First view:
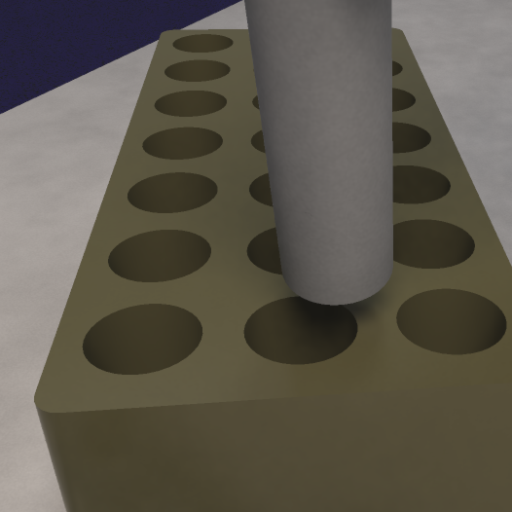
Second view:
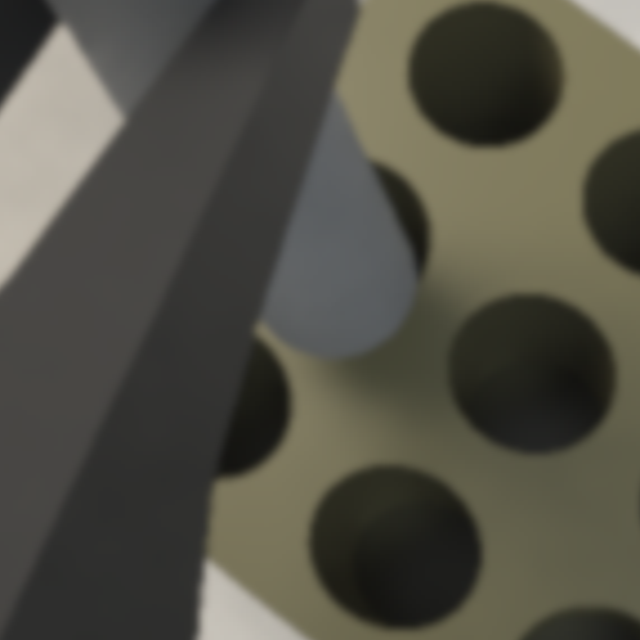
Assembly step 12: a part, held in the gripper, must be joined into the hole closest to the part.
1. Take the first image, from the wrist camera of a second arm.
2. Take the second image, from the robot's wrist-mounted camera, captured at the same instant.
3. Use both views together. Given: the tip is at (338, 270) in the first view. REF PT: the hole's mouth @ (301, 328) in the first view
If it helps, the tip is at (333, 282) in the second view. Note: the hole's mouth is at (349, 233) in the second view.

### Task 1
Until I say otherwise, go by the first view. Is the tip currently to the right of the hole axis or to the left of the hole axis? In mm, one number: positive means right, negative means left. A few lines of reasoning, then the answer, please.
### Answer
Tip at (338, 270), hole at (301, 328)
Gap along the axis ≈ 9.9 mm
Pushed straight in, it lands at (338, 311)
Its miss has a component of 37.8 px right
Scale that way ≈ 5.13 px/mm
Offset = 37.8 / 5.13 = 7.4 mm
=> 7.4
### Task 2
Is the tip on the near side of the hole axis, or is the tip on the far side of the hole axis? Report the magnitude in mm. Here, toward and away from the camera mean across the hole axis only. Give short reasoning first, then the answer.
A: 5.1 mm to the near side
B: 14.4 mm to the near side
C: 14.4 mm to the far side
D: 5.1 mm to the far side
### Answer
The first view: tip at (338, 270), hole at (301, 328)
The second view: tip at (333, 282), hole at (349, 233)
Let g be the gap along the axis, d the offset away from the first view's camera, and s the offset to the right in the first view
s ≈ 7.4 mm
In the first view it looks 10.8 mm out along the axis: 0.8 g + 0.6 d - 0.02 s = 10.8
In the second view it looks -5.0 mm out along the axis: 0.26 g - 0.86 d - 0.43 s = -5.0
Solving: g = 9.9 mm, d = 5.1 mm
=> D
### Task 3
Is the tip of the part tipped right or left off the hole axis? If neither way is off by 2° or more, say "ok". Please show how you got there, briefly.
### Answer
Tip at (338, 270)
50 mm back along its center line: (320, 27)
If it were straight, that would be at (334, 4)
The difference has a component of 15.7 px left
At about 6.53 px/mm, that's 15.7 / 6.53 = 2.4 mm
Its top leans asin(2.4 / 50) = 3° that way, so its tip points right
=> right
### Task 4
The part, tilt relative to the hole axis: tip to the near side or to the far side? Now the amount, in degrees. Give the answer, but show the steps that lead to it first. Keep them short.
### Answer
If it were straight, the part would be seen about 57° from end-on
It's seen about 46° from end-on
Its top leans 57 - 46 = 11° to the near side, so its tip points to the far side
=> 11° to the far side
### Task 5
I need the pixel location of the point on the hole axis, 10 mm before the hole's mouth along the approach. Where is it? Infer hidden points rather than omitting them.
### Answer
(299, 285)
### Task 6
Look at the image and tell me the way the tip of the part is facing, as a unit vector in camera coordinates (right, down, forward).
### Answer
[0.00, 0.71, 0.70]
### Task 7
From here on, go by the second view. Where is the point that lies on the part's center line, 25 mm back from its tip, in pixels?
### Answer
(285, 199)
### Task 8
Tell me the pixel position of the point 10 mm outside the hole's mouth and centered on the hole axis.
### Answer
(341, 214)
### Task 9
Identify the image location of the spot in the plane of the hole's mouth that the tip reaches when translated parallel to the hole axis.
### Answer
(342, 298)
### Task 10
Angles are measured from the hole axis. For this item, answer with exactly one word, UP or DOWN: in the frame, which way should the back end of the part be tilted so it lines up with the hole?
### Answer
DOWN
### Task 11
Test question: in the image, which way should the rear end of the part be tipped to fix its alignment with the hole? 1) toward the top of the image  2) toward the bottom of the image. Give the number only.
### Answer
2
